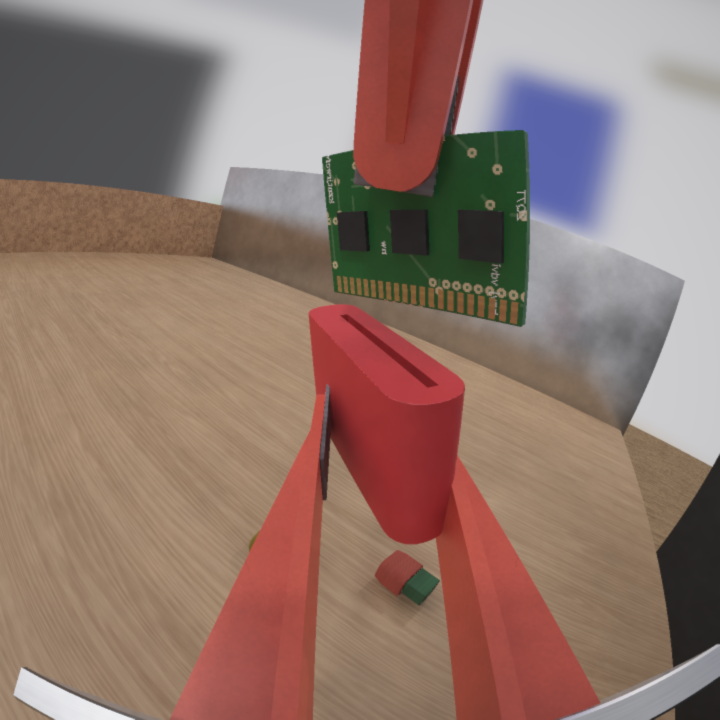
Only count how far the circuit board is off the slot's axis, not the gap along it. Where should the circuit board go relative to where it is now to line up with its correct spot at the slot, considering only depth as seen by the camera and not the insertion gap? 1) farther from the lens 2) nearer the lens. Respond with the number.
1
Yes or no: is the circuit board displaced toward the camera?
Yes
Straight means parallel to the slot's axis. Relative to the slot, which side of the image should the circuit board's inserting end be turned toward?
Left
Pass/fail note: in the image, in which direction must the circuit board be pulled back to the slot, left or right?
Left
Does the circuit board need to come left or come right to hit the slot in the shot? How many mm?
Left, 7 mm
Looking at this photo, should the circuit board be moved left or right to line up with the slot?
It should be moved left.
